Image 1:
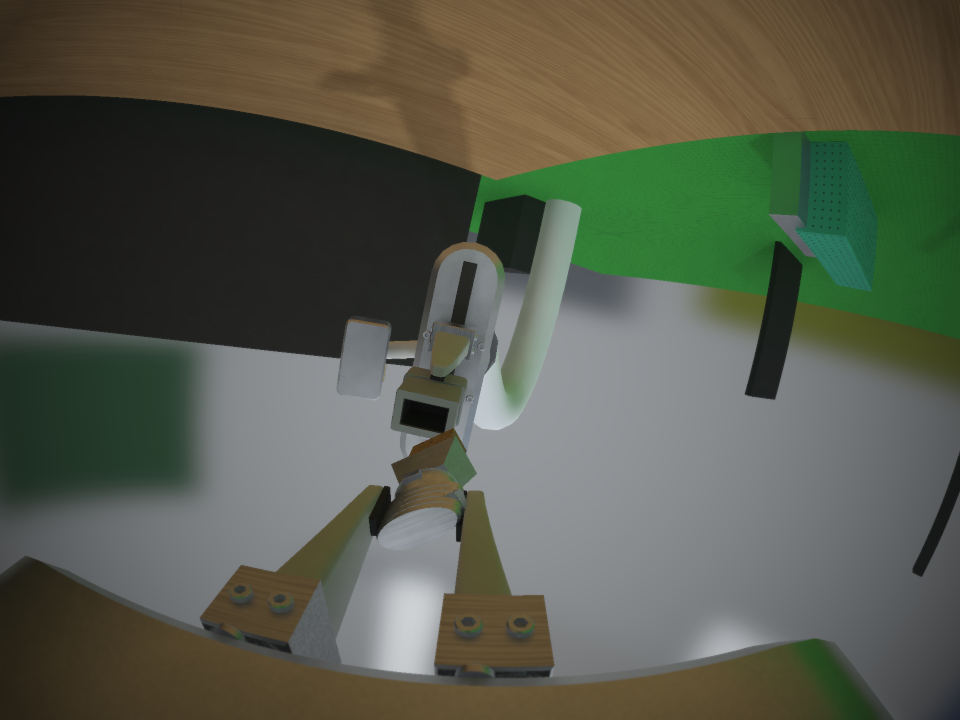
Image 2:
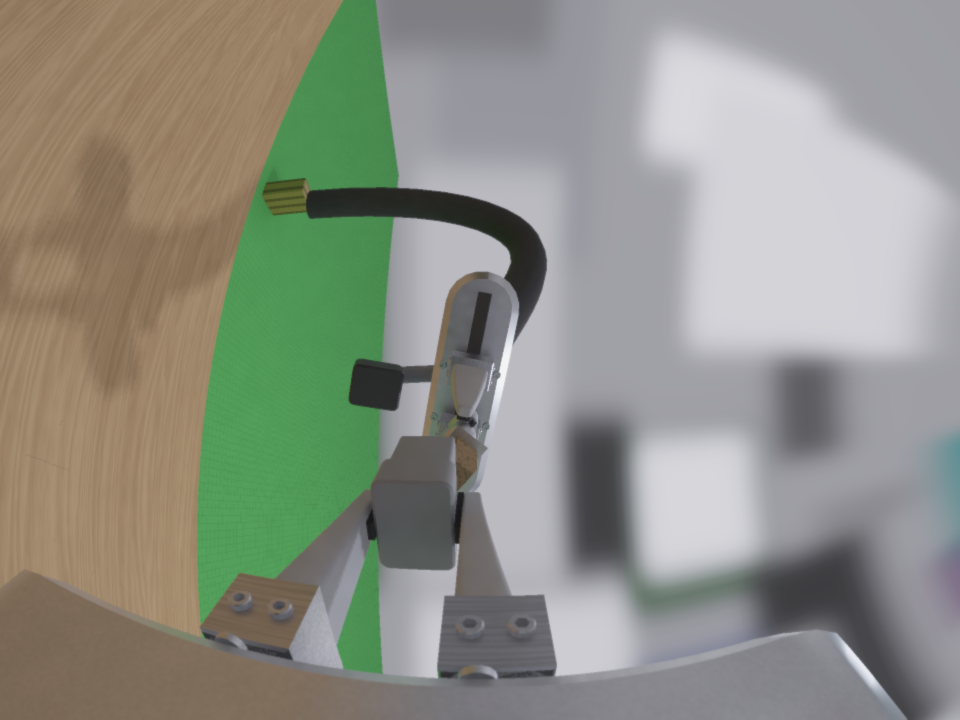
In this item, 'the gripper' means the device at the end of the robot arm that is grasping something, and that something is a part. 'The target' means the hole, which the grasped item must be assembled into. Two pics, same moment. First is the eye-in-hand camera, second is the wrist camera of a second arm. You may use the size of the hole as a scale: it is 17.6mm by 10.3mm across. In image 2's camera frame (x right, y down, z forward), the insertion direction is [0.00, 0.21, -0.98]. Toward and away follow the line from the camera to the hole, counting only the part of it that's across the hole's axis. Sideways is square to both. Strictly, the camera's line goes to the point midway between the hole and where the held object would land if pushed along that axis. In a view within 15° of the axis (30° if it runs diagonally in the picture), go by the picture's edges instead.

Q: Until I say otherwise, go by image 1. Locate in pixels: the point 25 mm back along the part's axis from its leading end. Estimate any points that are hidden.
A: (431, 475)
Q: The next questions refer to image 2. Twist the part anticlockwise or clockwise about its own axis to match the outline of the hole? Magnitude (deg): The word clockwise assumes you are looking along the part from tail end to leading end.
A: Clockwise, 39 deg
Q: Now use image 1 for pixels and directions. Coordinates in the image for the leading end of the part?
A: (440, 446)
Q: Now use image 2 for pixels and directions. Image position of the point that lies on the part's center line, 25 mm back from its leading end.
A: (455, 454)
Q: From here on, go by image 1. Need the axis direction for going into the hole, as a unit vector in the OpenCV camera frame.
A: [0.02, -0.22, 0.98]
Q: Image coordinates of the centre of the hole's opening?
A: (424, 416)
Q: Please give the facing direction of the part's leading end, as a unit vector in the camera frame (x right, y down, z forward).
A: [0.02, -0.22, 0.98]
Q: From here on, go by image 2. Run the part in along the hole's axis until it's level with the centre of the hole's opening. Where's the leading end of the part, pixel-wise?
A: (449, 494)
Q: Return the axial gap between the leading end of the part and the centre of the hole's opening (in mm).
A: 10.1 mm
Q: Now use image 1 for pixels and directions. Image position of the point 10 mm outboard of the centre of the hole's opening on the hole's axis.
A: (420, 424)
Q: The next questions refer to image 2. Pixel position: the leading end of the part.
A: (451, 481)
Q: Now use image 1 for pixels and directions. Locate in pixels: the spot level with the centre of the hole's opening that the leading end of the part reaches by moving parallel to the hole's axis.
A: (443, 436)
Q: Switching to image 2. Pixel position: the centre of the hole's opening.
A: (428, 470)
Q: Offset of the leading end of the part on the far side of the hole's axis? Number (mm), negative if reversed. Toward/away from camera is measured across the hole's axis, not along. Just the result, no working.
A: +7.5
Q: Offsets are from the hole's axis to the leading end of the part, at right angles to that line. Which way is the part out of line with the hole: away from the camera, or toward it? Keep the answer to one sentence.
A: It is out of line away from the camera.
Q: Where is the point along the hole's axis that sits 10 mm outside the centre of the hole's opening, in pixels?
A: (432, 458)
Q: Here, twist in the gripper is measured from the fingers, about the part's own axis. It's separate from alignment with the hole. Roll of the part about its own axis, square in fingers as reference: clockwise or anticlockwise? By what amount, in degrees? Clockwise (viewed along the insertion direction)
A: Anticlockwise, 28 deg
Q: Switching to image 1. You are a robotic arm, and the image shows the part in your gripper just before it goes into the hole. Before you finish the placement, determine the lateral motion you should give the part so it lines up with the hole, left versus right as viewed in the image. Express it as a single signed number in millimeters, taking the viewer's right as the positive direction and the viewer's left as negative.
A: -9.9 mm
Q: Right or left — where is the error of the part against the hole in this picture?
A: Right
